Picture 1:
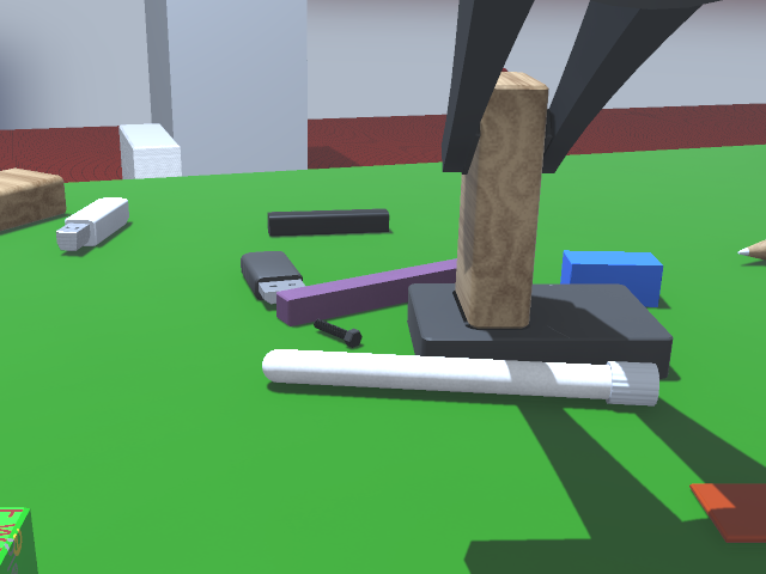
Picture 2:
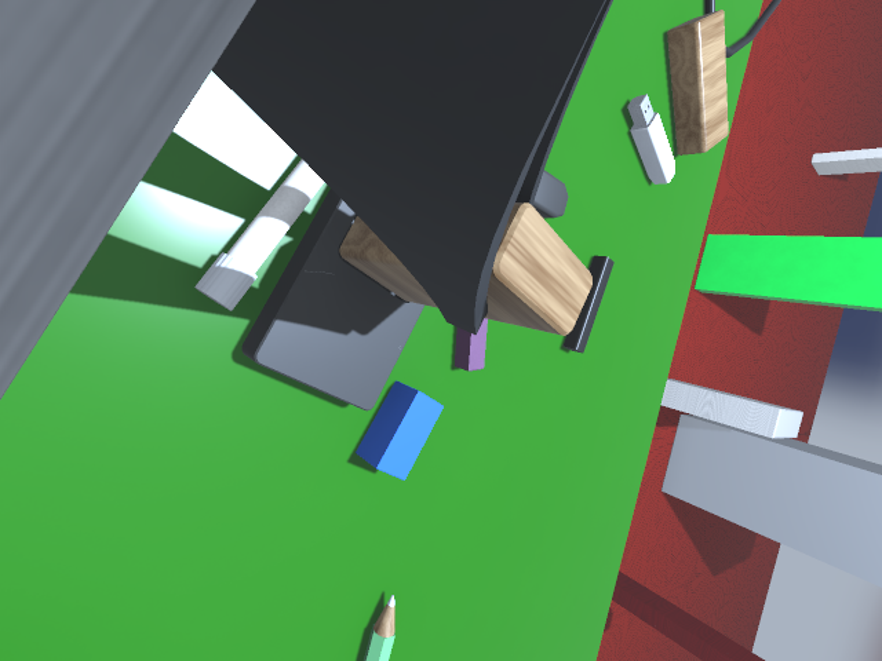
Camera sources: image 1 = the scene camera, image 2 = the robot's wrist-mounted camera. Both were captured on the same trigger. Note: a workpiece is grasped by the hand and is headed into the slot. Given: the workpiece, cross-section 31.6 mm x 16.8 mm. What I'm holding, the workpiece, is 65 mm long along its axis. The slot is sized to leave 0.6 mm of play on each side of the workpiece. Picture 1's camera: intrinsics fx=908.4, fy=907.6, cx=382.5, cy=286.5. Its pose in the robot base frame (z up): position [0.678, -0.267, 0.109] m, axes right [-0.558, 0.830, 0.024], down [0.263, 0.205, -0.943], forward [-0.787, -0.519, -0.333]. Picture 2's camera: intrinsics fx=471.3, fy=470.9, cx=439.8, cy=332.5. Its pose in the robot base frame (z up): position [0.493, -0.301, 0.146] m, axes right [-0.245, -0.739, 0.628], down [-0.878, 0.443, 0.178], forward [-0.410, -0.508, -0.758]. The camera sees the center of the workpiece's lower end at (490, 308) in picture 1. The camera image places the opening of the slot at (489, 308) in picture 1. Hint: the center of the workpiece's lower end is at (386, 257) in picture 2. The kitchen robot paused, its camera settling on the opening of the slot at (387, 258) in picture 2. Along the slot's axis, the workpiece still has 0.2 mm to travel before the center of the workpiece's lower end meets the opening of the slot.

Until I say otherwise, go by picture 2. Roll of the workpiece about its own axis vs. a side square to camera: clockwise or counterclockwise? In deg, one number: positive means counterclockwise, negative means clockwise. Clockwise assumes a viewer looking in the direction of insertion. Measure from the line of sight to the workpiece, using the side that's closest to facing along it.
-27
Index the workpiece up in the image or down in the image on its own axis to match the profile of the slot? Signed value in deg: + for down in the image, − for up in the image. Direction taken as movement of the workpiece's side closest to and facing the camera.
0
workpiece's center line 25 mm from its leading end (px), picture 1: (496, 224)
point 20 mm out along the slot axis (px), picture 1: (493, 241)
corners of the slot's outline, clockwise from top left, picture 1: (450, 289), (509, 289), (532, 329), (466, 330)
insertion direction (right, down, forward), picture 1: [-0.02, 0.94, 0.33]
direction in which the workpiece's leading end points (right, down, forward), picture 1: [-0.03, 0.94, 0.33]
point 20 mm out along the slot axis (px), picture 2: (425, 262)
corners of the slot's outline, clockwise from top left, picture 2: (362, 203), (433, 260), (410, 306), (333, 255)
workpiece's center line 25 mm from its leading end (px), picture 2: (435, 262)
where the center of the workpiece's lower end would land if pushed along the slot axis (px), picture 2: (386, 257)
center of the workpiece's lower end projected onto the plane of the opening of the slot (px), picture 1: (490, 309)
